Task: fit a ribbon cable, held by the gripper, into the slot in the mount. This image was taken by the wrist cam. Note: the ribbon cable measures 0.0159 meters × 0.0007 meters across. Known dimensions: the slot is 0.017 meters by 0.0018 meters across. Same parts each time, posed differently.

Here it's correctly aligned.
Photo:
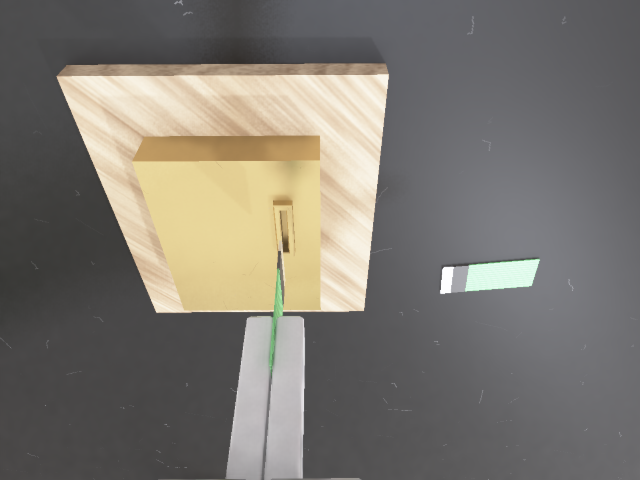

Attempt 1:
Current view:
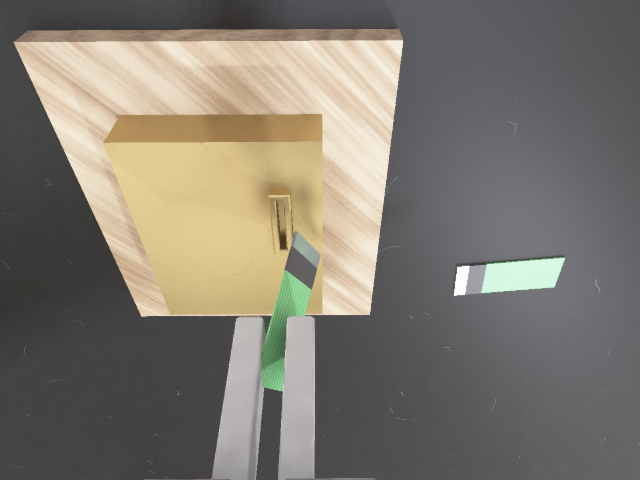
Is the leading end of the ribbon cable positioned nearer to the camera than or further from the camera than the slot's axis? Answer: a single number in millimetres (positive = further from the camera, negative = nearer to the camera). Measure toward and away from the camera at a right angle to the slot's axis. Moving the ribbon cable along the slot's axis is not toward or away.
2.4
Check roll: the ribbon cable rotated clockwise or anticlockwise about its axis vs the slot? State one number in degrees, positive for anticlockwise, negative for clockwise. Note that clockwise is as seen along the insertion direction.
18
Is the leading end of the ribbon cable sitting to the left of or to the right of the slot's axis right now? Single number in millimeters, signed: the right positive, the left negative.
7.2
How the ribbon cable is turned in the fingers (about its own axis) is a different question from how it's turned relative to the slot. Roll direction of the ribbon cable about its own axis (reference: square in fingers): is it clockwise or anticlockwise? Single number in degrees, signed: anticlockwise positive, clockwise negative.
21
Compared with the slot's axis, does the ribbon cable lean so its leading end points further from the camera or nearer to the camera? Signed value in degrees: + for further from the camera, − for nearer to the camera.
-28

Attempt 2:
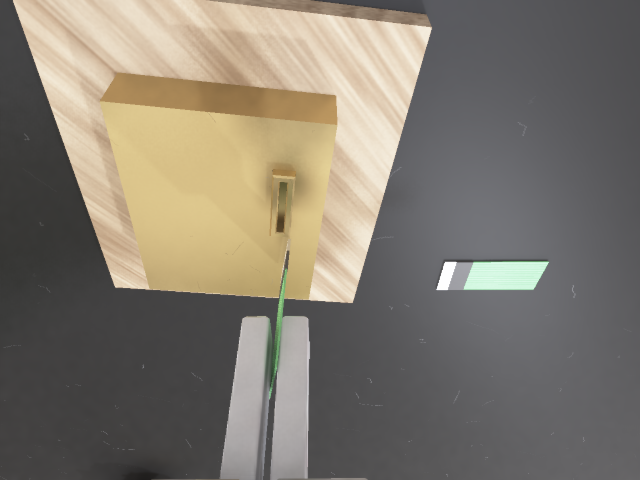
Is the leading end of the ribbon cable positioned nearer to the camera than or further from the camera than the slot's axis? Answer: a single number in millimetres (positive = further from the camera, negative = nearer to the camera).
18.1
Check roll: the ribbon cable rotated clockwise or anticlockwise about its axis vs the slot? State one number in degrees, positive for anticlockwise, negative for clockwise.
-3
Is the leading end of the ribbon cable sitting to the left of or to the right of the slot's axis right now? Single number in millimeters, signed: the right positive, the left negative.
2.1
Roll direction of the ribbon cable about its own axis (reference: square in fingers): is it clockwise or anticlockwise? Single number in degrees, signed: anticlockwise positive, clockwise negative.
-10
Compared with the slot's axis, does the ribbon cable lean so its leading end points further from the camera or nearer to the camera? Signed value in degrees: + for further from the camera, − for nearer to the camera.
0

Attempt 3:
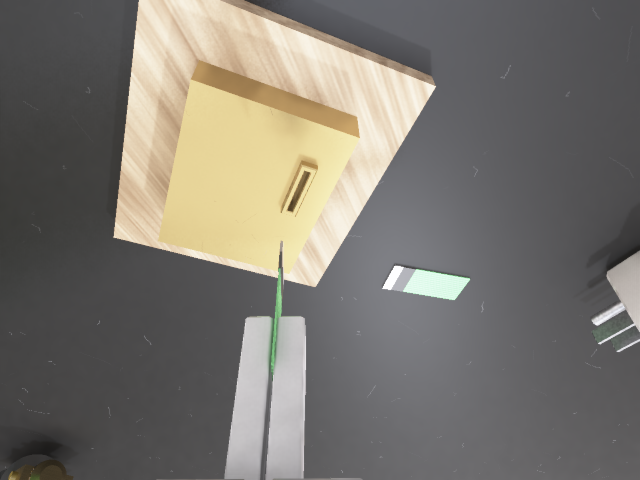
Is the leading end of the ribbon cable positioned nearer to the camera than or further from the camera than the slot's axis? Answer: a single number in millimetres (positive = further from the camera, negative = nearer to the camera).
2.8
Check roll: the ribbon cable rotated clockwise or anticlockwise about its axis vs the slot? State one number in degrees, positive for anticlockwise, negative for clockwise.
19
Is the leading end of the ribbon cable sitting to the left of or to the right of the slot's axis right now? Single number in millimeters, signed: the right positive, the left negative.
-3.4
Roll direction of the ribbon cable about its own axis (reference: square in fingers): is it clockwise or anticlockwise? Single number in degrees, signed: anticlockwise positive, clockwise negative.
-3
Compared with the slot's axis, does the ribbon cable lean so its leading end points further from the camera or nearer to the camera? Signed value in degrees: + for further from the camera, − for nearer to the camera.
1

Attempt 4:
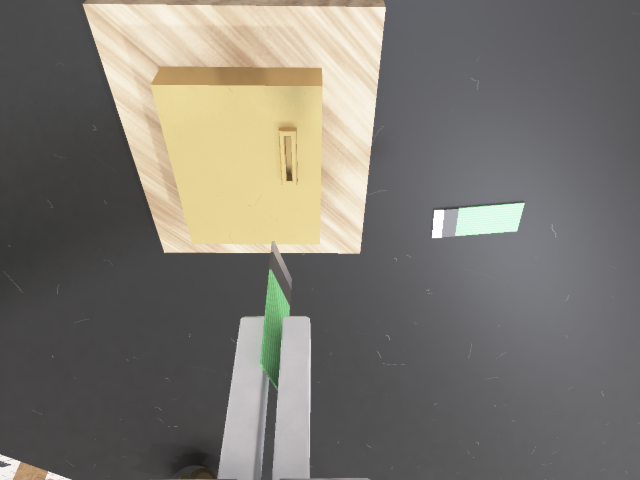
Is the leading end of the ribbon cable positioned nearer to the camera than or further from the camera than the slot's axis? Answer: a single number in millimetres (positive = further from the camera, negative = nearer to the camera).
8.8
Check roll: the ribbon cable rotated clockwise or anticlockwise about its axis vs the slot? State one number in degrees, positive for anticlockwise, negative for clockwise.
15
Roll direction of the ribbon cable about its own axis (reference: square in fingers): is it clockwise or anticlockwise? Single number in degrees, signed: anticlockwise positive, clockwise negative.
14
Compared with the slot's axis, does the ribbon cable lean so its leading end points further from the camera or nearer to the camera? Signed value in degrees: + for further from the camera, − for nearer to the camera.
0

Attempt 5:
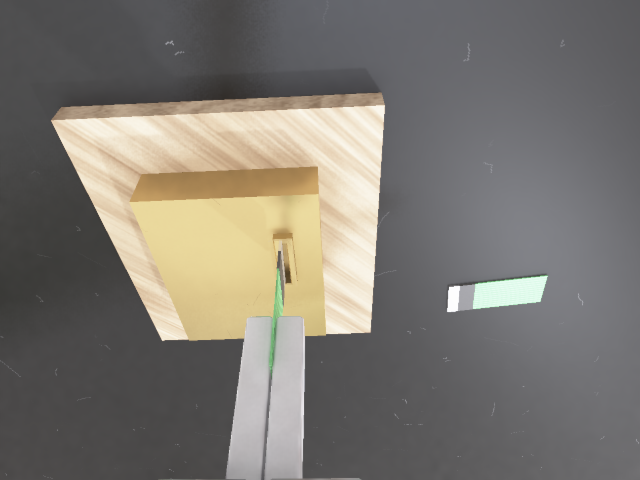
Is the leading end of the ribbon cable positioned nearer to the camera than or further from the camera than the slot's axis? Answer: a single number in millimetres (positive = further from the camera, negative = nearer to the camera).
-5.6
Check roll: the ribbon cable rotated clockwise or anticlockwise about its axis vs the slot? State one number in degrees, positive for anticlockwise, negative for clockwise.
-2
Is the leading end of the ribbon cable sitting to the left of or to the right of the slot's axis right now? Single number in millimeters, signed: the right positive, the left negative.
-1.0
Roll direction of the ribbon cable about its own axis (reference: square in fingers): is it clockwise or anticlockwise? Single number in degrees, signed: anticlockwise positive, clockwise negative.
0
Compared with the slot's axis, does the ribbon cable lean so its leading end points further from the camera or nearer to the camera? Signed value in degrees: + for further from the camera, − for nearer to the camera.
0

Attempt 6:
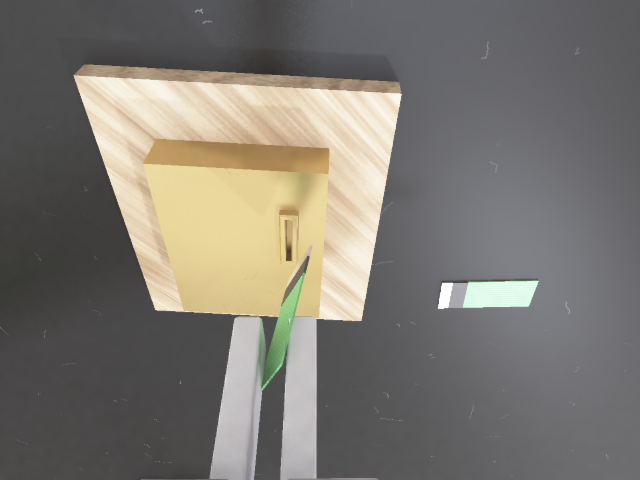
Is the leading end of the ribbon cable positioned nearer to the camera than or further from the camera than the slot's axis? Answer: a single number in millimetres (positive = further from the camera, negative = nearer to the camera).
-2.6
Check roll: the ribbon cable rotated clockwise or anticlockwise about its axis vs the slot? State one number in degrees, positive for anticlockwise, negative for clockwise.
-22
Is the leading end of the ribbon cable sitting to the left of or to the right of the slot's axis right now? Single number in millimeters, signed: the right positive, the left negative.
3.9
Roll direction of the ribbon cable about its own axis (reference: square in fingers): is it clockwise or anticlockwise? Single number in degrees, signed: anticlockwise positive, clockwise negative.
-24
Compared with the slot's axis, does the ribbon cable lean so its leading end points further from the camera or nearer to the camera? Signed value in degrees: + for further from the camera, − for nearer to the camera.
1

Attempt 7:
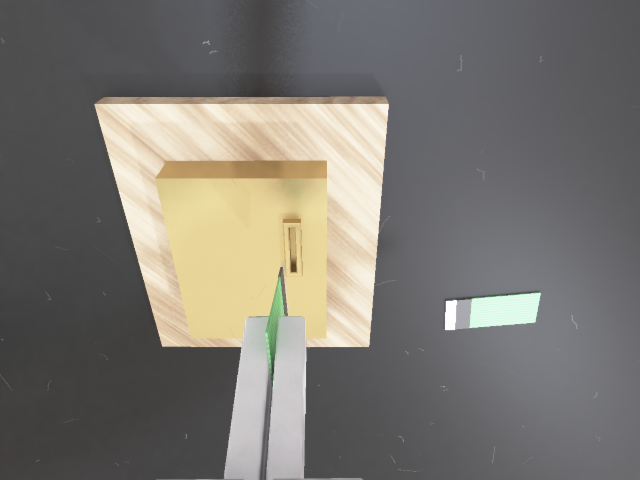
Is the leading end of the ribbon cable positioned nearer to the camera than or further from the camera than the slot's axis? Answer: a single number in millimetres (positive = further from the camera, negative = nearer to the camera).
2.7
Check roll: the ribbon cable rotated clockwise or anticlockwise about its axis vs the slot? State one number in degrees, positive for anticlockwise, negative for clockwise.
4
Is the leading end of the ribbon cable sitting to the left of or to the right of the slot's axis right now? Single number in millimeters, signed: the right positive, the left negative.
-1.0
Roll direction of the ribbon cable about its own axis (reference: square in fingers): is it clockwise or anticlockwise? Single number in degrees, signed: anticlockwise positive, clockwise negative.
4
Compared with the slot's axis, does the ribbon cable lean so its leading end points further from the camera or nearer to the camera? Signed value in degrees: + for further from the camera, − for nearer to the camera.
13
